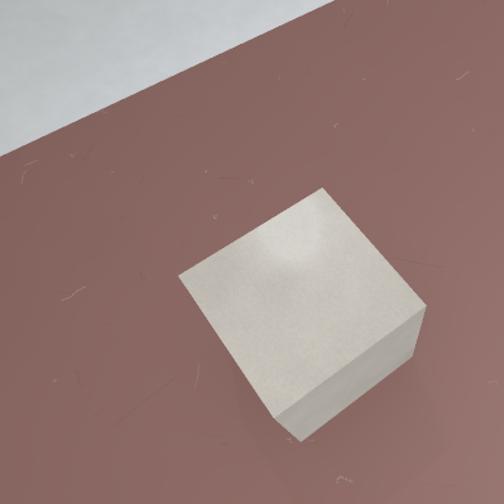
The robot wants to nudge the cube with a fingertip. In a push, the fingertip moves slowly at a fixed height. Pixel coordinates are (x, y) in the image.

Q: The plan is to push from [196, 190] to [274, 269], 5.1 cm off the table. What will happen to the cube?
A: It slides along with almost no turn.
